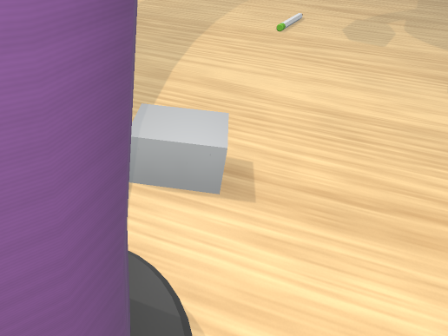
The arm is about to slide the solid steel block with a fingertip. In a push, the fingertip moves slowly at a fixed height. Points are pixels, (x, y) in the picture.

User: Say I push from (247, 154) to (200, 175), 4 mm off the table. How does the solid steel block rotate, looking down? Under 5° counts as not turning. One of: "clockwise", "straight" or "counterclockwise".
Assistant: clockwise
